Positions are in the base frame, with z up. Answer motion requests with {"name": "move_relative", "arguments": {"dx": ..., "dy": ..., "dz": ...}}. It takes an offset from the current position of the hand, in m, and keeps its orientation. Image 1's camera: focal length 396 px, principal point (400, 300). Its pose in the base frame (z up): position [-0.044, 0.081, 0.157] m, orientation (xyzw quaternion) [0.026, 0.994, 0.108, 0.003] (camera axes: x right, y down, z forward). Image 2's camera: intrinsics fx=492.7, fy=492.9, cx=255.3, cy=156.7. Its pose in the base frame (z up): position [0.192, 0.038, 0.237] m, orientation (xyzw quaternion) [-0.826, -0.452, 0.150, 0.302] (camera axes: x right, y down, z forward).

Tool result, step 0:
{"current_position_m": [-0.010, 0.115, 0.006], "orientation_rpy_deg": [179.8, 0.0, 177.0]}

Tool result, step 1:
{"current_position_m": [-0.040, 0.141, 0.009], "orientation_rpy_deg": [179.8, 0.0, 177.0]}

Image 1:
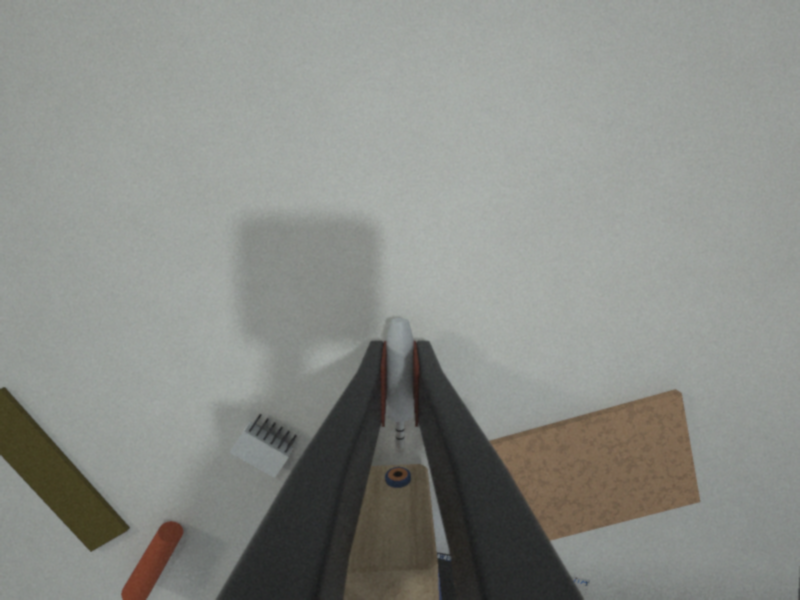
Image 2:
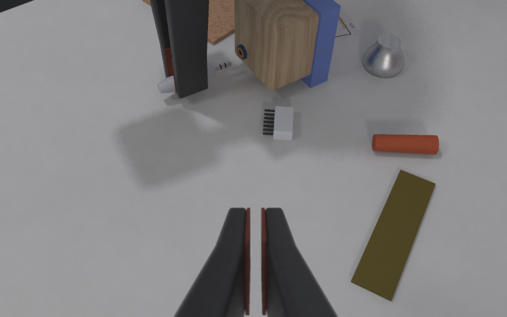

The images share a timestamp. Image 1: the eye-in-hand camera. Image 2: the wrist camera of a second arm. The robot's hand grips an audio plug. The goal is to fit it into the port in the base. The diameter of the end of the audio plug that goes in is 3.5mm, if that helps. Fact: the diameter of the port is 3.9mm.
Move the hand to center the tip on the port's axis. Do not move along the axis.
{"name": "move_relative", "arguments": {"dx": 0.001, "dy": 0.000, "dz": 0.007}}
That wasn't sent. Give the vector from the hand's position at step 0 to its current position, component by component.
[-0.030, 0.026, 0.003]
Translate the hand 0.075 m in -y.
{"name": "move_relative", "arguments": {"dx": 0.000, "dy": -0.075, "dz": 0.000}}
